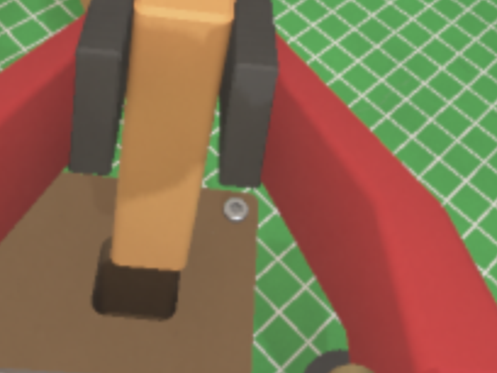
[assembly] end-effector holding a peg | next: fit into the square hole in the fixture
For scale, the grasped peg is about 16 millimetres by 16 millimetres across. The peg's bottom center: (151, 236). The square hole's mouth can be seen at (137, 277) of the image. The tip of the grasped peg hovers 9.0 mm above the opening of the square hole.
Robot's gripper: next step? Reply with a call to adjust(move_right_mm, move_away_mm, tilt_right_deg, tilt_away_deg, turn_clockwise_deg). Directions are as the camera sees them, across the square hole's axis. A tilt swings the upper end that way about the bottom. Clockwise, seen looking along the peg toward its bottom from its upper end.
adjust(-1.9, -4.8, -1, -2, 2)
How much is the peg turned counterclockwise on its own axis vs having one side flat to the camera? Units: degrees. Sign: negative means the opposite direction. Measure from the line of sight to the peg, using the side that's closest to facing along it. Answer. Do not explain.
2
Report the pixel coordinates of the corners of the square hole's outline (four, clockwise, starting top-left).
(103, 234), (183, 242), (175, 322), (88, 313)
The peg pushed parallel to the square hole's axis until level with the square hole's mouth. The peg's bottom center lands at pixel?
(148, 257)
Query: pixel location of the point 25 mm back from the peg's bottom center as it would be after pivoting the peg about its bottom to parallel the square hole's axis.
(158, 170)
